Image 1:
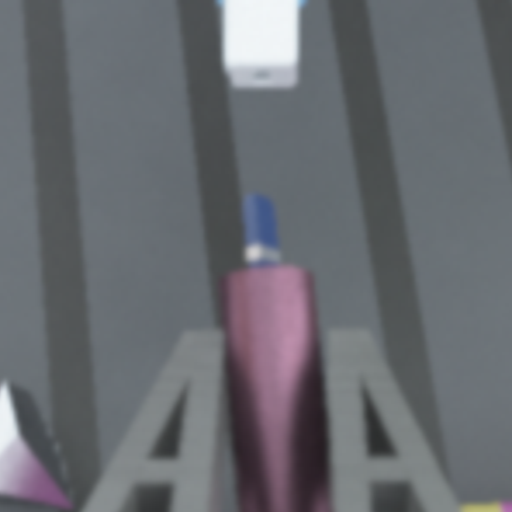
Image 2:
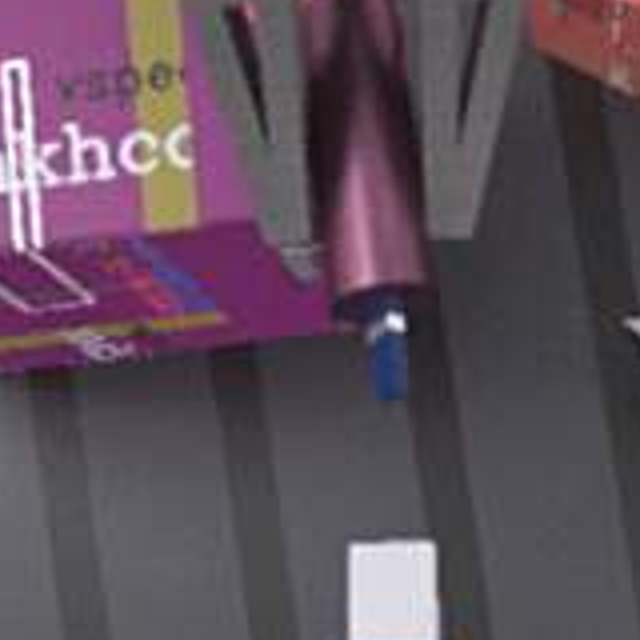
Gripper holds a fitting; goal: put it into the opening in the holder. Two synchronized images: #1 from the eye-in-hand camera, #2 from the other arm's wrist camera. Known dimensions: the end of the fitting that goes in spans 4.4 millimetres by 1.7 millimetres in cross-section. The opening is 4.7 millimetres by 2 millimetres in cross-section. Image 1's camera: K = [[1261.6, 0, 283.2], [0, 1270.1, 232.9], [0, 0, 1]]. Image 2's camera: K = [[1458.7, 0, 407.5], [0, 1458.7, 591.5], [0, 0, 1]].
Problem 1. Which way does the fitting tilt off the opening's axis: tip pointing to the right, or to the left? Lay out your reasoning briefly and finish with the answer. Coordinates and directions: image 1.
Tip at x=258, y=197
30 mm back along its center line: x=282, y=454
If it were straight, that would be at x=259, y=456
The difference has a component of 23.1 px to the right
At about 8.8 px/mm, that's 23.1 / 8.8 = 2.6 mm
Its tail end leans asin(2.6 / 30) = 5° that way, so its tip points to the left
Answer: Left
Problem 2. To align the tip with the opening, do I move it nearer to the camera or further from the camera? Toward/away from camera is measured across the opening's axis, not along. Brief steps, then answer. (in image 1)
Image 1: tip at x=258, y=197, opening at x=261, y=76
Image 2: tip at x=393, y=397, opening at x=393, y=558
Let g be the gap along the axis, d the offset away from image 1's camera, and s the offset to the right in image 1
s ≈ -0.5 mm
In image 1 it looks 14.1 mm out along the axis: 0.97 g + 0.26 d = 14.1
In image 2 it looks 16.1 mm out along the axis: 0.96 g - 0.29 d - 0.02 s = 16.1
Solving: g = 15.6 mm, d = -3.9 mm
Answer: Further
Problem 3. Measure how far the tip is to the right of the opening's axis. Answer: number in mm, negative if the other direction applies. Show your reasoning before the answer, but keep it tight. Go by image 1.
Tip at x=258, y=197, opening at x=261, y=76
Gap along the axis ≈ 15.7 mm
Pushed straight in, it lands at x=257, y=67
Its miss has a component of 4.2 px to the left
Scale that way ≈ 8.23 px/mm
Offset = 4.2 / 8.23 = 0.5 mm
Answer: -0.5
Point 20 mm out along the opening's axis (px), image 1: x=262, y=238
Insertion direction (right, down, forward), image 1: [-0.01, -0.99, 0.14]
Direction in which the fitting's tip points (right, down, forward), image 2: [0.12, 0.98, -0.16]
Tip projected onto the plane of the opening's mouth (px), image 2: x=396, y=546
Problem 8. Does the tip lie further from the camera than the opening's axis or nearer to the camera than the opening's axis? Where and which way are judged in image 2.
Nearer
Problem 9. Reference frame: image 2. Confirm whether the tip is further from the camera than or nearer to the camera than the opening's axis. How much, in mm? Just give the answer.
Nearer, 4.0 mm
